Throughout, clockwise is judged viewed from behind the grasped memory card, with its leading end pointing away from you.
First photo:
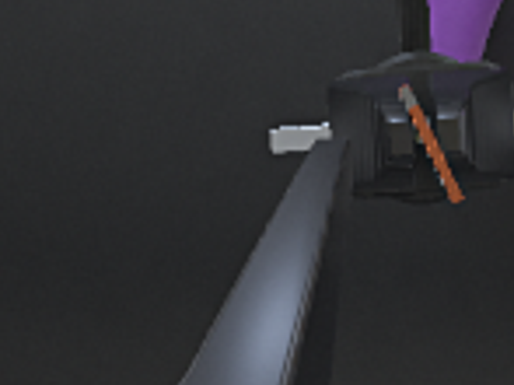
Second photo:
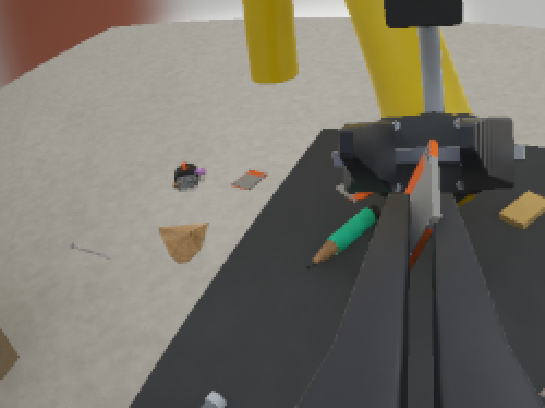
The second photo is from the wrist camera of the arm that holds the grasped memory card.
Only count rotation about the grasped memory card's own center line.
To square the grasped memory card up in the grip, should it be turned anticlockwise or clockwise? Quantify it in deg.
anticlockwise, 22 deg
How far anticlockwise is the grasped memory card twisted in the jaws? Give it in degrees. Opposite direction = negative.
-22
